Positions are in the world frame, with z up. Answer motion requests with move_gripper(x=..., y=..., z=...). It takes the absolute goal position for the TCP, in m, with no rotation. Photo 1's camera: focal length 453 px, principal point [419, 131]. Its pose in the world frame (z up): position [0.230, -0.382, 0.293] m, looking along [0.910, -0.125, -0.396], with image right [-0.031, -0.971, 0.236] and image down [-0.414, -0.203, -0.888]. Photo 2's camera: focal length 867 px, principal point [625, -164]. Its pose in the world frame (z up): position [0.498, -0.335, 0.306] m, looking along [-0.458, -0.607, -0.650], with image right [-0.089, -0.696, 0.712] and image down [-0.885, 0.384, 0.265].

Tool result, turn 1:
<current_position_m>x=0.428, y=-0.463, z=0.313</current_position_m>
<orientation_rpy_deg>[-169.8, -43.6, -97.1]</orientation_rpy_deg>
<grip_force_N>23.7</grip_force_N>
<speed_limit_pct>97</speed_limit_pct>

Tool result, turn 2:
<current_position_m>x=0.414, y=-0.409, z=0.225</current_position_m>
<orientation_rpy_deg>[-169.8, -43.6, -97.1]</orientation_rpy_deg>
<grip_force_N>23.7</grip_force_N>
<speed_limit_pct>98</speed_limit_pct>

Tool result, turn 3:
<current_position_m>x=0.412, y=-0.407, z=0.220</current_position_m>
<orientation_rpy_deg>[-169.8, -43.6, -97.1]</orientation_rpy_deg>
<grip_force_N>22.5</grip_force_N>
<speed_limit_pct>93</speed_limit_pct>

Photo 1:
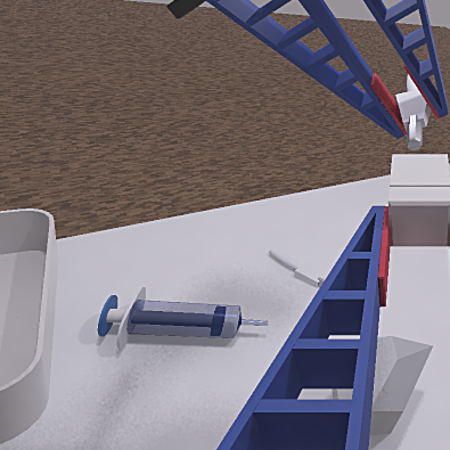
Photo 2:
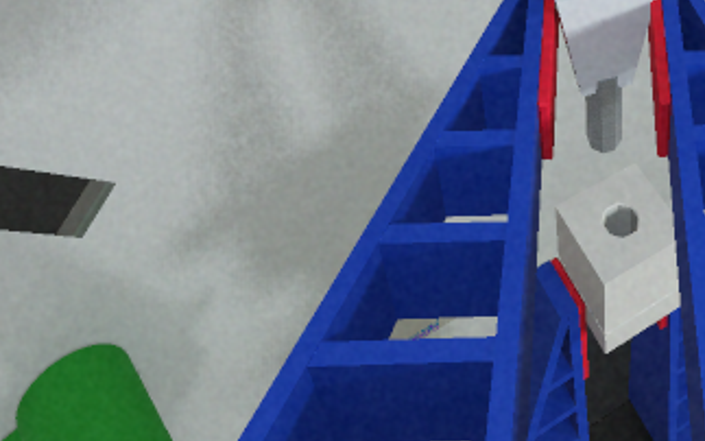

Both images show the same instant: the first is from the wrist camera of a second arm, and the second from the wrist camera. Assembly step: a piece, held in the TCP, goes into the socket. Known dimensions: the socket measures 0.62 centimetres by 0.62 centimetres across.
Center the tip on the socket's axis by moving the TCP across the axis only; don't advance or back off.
move_gripper(x=0.412, y=-0.409, z=0.222)
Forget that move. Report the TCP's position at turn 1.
x=0.428, y=-0.463, z=0.313
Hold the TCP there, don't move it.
move_gripper(x=0.412, y=-0.407, z=0.220)
